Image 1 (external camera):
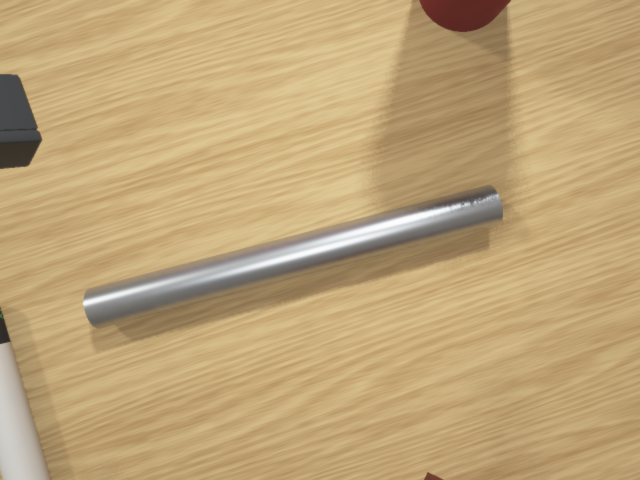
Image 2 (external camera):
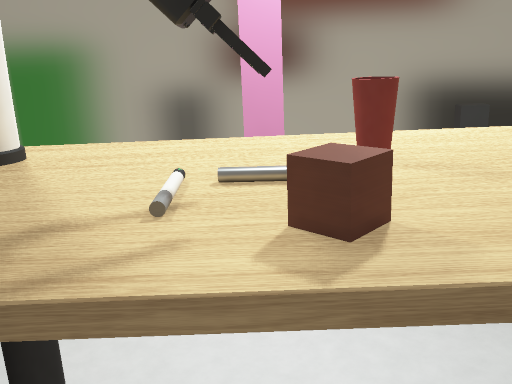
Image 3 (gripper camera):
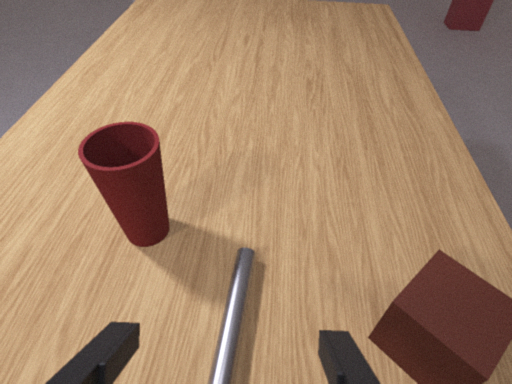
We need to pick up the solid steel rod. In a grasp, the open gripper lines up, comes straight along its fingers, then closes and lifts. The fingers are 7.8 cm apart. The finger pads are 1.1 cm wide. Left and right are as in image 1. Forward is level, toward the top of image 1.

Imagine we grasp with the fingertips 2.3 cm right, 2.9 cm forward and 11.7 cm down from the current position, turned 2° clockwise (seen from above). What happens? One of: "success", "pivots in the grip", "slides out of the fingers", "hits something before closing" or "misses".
success
